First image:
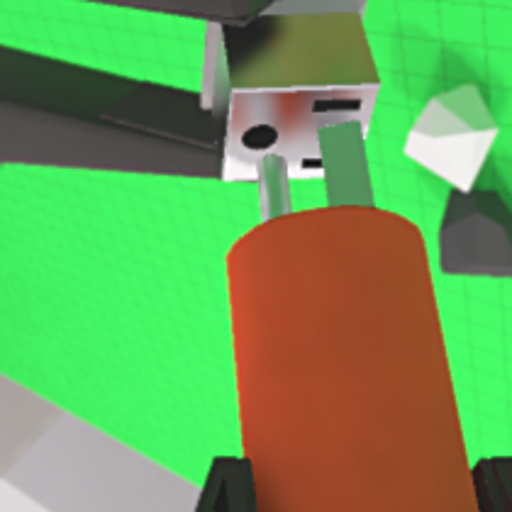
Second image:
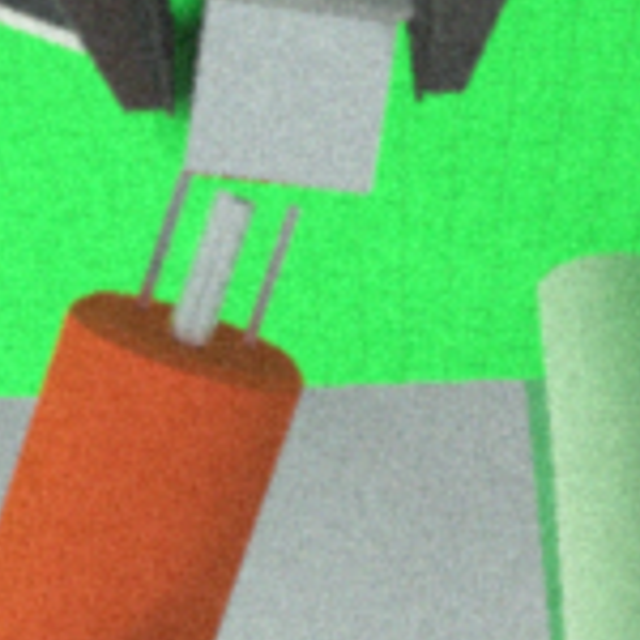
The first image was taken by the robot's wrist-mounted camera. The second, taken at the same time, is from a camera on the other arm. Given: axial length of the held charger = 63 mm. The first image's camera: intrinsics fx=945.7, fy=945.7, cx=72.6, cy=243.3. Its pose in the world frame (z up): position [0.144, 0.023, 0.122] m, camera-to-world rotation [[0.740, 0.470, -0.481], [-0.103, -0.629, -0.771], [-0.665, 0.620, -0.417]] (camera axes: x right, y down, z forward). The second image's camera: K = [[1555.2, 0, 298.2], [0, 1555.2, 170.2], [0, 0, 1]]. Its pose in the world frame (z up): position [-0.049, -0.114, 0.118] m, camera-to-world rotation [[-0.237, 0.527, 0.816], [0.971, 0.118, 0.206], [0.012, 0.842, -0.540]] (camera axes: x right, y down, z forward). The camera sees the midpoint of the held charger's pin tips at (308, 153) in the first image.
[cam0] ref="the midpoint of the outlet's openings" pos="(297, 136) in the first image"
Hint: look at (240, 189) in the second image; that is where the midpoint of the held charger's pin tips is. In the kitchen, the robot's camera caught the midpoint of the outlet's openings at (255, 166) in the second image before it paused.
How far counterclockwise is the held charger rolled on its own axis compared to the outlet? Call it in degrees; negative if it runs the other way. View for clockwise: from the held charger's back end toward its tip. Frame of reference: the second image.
16

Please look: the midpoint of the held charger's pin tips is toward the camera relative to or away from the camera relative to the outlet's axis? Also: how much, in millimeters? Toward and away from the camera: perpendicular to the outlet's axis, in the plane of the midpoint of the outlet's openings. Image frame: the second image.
1.2 mm away

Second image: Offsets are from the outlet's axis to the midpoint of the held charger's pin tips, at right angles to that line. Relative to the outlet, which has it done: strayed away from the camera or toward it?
away

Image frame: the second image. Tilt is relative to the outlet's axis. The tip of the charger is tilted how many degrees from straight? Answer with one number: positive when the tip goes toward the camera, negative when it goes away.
-3°

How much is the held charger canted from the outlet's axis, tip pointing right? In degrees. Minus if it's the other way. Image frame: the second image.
10

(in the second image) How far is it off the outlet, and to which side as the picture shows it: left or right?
1.3 mm to the left

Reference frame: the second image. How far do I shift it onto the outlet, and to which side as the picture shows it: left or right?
1.3 mm to the right

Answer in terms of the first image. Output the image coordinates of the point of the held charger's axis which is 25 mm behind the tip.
(329, 299)

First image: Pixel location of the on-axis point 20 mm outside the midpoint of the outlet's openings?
(318, 234)

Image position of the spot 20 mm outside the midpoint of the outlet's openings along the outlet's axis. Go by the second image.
(229, 342)

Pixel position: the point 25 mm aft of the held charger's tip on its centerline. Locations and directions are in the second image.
(168, 400)

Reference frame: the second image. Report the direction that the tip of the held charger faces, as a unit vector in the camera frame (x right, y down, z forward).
[0.32, -0.94, -0.08]

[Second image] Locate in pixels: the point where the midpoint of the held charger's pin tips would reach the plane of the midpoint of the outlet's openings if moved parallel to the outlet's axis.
(244, 162)

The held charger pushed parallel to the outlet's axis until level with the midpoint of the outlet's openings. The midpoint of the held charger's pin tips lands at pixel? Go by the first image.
(305, 140)
